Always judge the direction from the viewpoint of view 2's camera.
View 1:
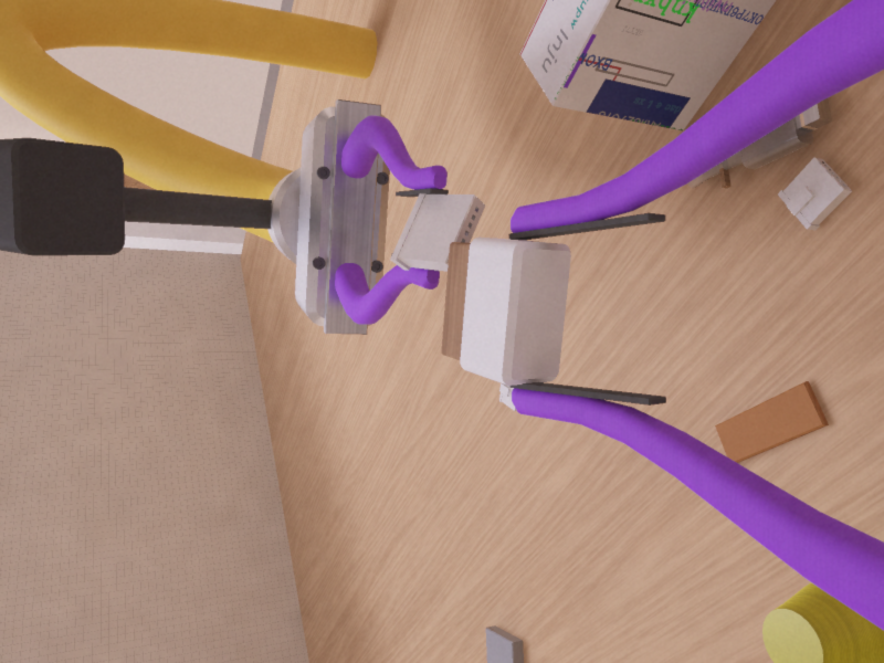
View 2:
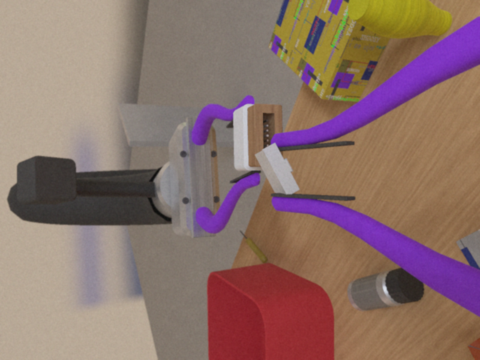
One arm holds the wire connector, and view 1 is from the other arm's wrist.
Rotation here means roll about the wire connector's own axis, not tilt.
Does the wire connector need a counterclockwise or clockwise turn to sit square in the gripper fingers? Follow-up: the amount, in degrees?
clockwise, 27°
